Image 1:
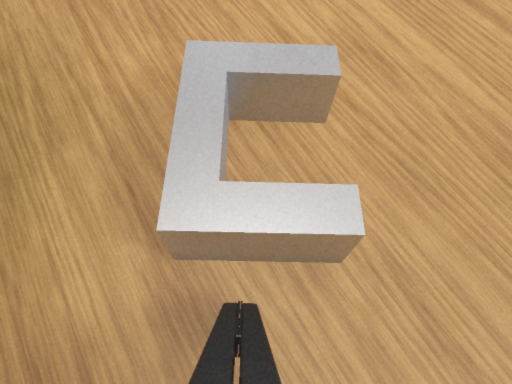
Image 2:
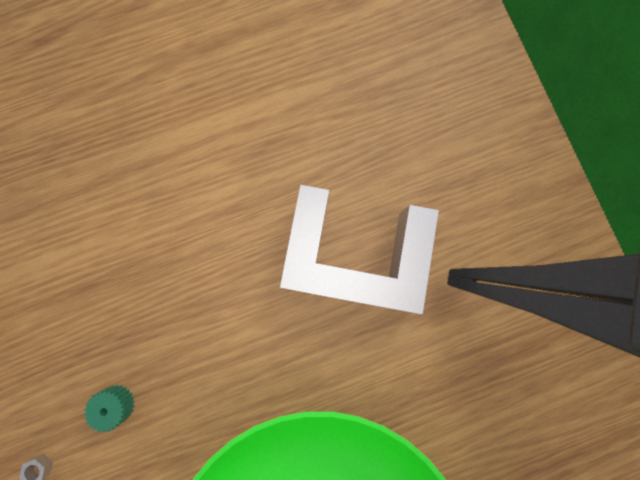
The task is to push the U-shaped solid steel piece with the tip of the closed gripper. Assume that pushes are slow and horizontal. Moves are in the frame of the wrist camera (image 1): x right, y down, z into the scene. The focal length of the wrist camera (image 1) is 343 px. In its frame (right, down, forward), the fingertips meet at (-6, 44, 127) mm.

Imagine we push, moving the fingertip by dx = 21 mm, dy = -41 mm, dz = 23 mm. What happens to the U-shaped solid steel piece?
It slides, and turns counterclockwise by about 15° (seen from above).

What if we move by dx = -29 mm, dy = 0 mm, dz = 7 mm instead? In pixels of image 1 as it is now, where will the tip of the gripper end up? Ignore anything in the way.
(166, 304)
